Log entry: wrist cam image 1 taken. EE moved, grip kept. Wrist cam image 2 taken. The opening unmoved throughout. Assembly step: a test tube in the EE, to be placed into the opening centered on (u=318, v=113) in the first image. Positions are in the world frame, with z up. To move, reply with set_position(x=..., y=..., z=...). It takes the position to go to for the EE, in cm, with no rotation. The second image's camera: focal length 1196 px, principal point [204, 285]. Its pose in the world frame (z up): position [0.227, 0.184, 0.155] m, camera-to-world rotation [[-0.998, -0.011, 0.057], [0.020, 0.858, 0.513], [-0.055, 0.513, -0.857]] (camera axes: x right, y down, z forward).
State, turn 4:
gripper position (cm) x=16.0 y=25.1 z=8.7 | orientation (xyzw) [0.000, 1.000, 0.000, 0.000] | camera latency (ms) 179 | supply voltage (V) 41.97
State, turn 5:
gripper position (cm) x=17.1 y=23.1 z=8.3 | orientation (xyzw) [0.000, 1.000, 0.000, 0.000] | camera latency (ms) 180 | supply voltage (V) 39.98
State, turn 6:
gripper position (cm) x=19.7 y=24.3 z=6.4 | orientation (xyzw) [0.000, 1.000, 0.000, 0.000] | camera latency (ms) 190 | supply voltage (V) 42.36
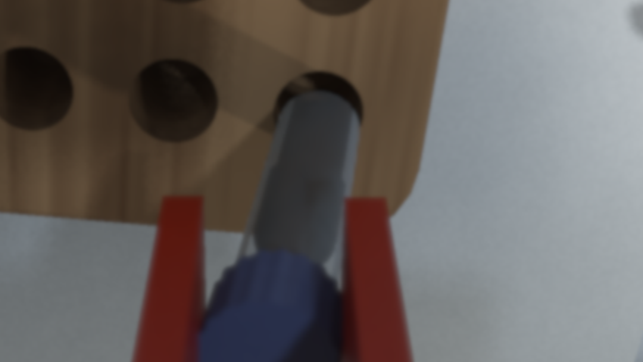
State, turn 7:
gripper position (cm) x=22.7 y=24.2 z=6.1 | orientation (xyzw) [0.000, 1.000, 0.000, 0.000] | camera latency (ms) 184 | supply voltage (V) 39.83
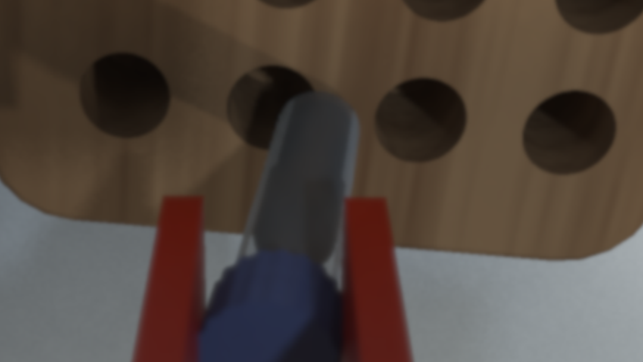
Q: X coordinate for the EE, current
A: 22.7 cm

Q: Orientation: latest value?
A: [0.000, 1.000, 0.000, 0.000]

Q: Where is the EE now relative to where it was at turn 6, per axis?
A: x=3.0 y=-0.1 z=-0.3
